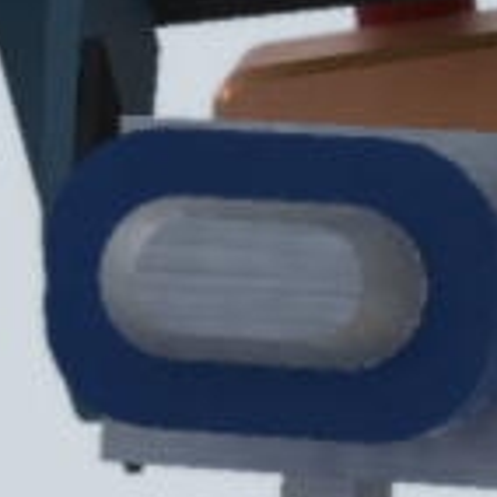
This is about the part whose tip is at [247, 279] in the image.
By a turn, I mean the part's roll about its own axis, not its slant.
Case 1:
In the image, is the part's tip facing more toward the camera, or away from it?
Toward

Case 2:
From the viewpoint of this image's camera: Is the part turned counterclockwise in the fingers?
No

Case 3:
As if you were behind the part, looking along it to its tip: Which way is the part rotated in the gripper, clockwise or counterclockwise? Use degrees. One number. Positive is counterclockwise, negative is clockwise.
8.5

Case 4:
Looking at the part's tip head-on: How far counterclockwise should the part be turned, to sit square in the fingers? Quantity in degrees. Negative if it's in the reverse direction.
8.5
